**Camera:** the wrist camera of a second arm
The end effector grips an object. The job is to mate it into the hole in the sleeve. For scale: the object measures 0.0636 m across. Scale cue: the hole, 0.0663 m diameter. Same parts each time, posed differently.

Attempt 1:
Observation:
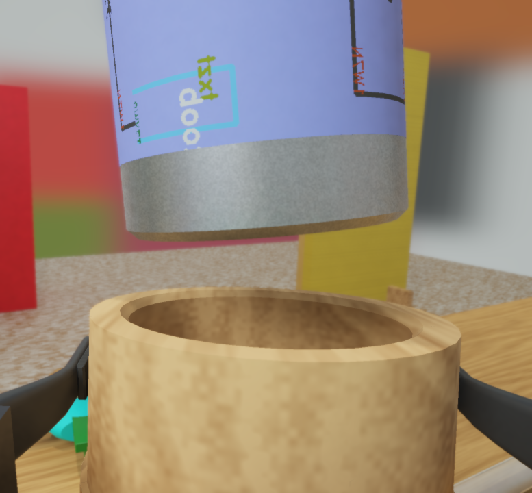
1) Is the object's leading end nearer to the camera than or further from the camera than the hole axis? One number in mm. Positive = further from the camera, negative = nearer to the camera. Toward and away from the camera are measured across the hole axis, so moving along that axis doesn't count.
-3.0
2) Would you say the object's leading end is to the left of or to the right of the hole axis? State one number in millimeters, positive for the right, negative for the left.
-1.3
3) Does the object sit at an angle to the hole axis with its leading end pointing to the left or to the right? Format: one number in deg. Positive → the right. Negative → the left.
6
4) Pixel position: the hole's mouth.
(264, 310)

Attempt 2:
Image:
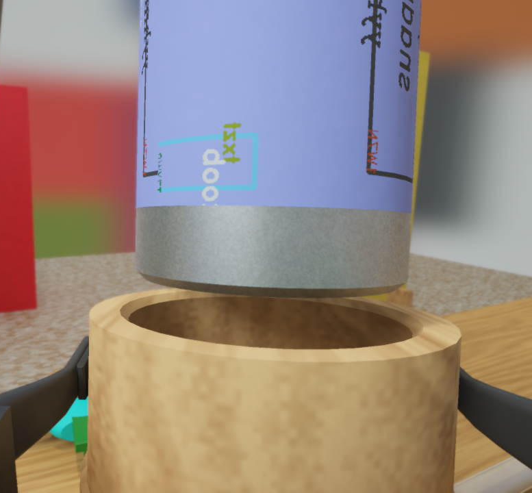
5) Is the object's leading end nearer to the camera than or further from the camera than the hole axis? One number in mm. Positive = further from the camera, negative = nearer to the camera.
0.0
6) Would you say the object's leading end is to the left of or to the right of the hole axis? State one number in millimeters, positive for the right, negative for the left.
0.0
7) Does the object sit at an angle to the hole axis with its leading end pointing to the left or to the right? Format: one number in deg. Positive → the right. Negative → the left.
0
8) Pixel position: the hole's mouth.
(264, 310)

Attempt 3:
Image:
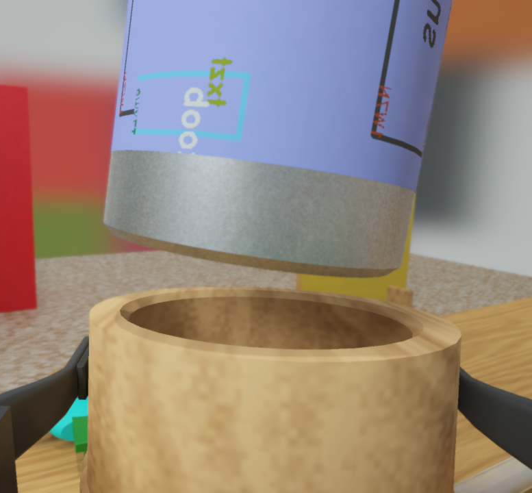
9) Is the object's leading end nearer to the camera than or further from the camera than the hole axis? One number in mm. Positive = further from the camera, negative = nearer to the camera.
-9.9
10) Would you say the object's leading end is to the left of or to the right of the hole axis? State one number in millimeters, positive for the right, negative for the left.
-4.7
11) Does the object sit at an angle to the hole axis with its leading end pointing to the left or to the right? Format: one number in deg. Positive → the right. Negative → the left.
-7
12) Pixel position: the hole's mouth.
(264, 310)

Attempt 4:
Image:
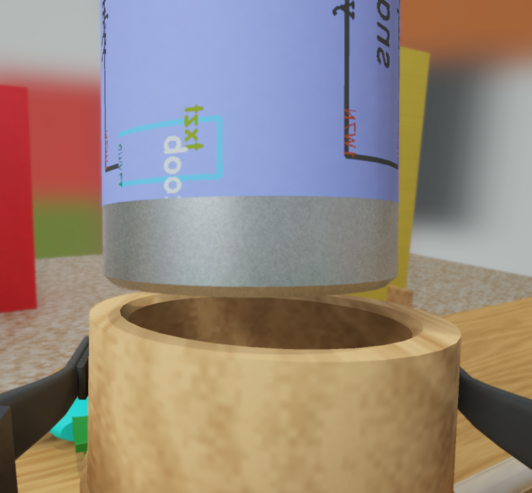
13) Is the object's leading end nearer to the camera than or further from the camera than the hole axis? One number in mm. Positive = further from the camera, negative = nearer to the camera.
-8.5
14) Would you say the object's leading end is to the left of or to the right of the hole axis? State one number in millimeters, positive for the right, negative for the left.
-4.7
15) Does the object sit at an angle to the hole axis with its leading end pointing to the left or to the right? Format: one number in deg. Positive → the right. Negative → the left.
2
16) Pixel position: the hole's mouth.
(264, 310)

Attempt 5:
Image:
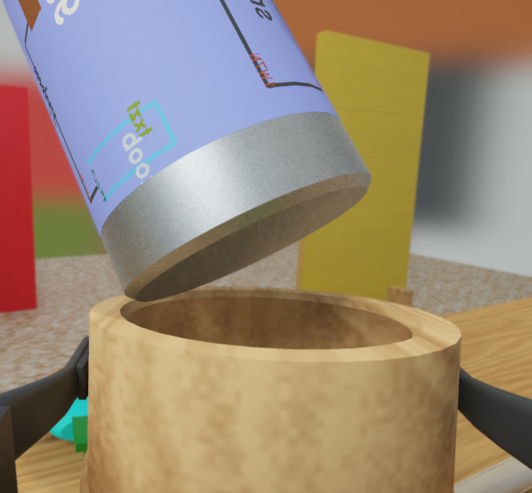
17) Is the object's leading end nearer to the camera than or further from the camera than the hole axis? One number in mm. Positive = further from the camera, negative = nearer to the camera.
-1.7
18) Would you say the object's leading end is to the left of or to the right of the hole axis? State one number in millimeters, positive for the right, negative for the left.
-3.8
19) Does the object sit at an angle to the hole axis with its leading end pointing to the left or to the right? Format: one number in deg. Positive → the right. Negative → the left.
27
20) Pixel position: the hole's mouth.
(264, 310)

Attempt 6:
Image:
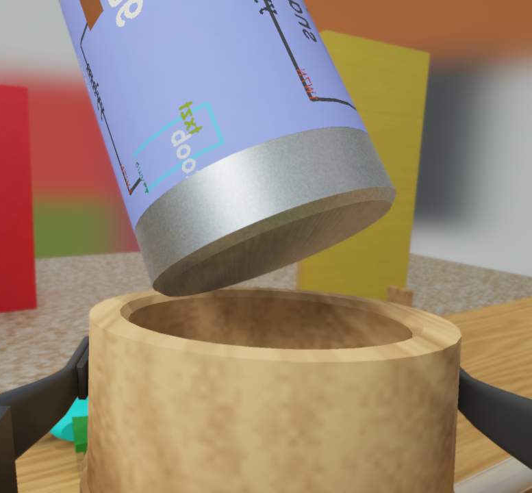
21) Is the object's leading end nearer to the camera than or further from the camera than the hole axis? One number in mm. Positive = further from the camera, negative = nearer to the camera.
4.0
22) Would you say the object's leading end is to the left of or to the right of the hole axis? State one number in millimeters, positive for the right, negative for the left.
2.1
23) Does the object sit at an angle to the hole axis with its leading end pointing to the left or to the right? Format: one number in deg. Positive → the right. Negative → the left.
23
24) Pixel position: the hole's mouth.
(264, 310)

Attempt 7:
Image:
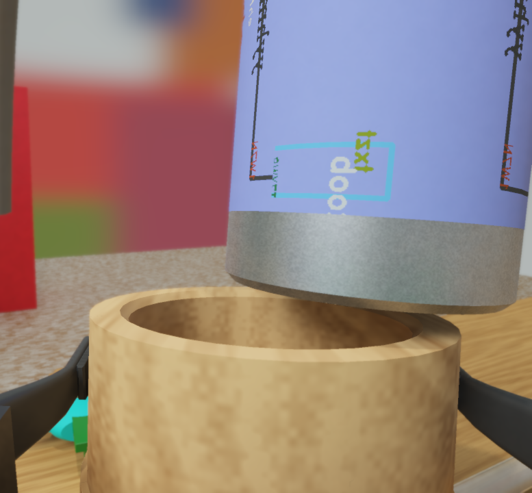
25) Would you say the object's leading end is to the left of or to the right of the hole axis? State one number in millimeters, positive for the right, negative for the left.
21.3
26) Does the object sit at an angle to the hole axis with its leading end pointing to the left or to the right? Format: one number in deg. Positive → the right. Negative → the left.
-3
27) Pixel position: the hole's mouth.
(264, 310)

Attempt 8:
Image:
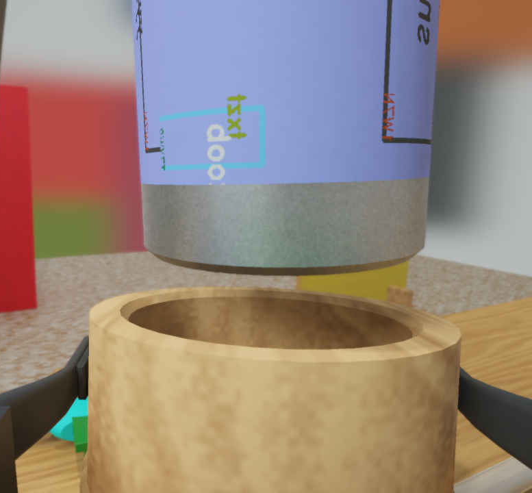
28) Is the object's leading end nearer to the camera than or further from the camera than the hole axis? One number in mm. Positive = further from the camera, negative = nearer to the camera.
-1.4
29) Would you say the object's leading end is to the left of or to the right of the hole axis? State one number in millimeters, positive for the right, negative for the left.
2.6
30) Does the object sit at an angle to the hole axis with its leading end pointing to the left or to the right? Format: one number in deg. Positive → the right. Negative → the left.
2
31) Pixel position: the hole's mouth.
(264, 310)
